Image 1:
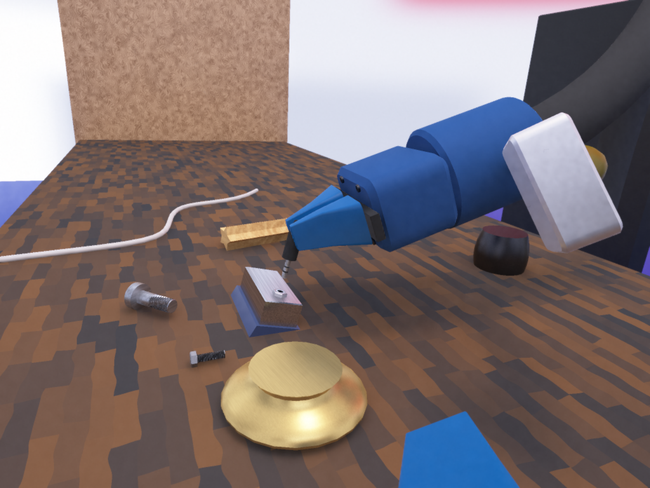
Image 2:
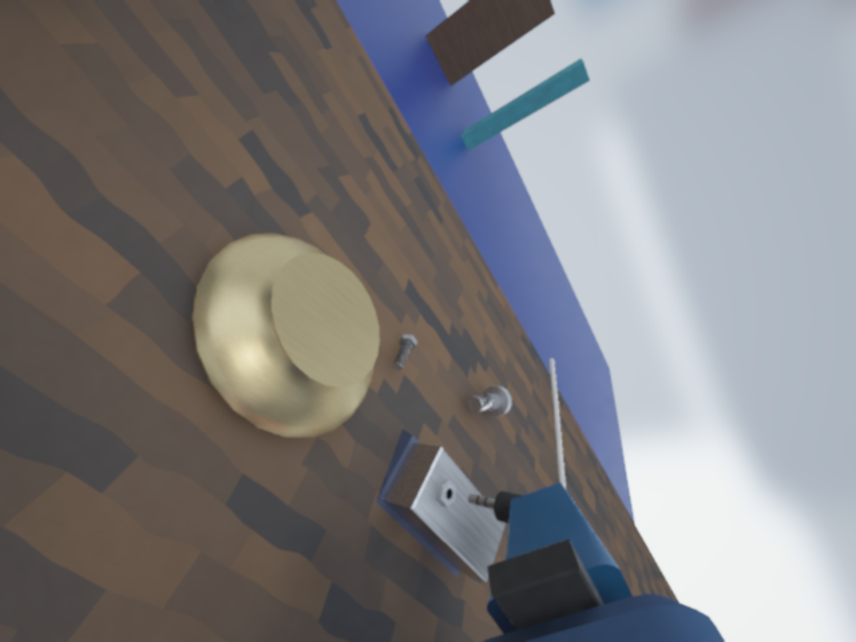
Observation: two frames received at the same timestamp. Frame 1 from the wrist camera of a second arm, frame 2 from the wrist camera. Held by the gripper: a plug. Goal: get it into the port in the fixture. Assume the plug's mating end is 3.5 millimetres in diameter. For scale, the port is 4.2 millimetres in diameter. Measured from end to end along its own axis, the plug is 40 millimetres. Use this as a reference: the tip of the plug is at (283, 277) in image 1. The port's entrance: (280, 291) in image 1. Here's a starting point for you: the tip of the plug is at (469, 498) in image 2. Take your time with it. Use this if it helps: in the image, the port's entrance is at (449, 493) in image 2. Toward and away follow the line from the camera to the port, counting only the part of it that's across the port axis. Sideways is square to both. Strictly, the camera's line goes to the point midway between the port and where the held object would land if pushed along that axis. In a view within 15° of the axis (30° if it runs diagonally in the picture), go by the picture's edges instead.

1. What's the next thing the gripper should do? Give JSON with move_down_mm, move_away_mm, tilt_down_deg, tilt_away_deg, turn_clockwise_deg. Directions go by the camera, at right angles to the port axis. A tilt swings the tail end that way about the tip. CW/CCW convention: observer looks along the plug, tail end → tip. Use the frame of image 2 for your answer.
{"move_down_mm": 0.2, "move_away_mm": -0.1, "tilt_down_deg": 0, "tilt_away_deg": 0, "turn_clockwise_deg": 0}
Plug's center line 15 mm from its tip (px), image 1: (289, 257)
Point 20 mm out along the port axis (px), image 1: (287, 264)
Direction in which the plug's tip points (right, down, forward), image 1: [-0.28, 0.94, 0.22]
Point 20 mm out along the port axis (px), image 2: (491, 504)
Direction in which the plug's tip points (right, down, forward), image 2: [-0.73, 0.13, 0.67]
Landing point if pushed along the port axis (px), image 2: (449, 493)
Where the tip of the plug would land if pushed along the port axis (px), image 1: (279, 291)
